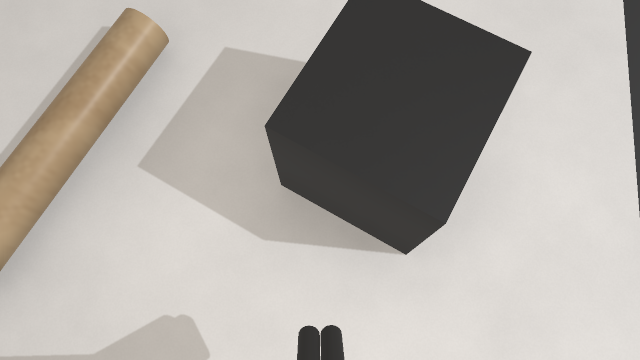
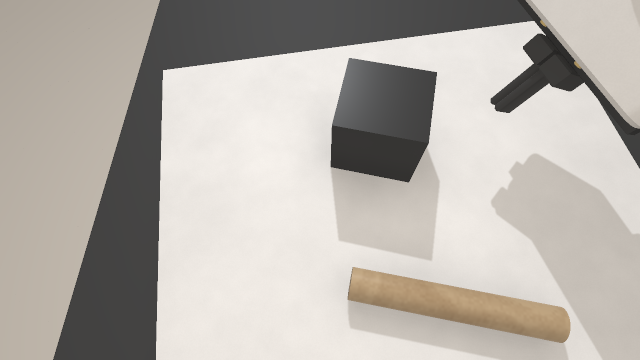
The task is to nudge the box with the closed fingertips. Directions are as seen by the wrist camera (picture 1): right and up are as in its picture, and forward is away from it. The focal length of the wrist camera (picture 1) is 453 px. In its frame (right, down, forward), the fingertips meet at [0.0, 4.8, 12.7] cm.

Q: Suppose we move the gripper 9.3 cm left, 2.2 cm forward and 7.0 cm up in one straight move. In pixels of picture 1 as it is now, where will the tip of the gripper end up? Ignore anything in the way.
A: [37, 112]

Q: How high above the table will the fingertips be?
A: 5.2 cm

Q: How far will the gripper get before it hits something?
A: All the way

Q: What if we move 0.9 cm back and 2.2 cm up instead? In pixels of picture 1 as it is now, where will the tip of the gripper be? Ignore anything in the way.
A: [319, 278]

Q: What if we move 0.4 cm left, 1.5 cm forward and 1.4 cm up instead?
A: [307, 286]

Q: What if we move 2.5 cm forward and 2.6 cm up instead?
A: [320, 246]

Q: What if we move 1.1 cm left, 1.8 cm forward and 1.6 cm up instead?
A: [285, 279]

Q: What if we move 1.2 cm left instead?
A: [276, 350]

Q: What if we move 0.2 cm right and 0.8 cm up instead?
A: [329, 320]

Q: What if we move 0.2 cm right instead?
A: [326, 350]
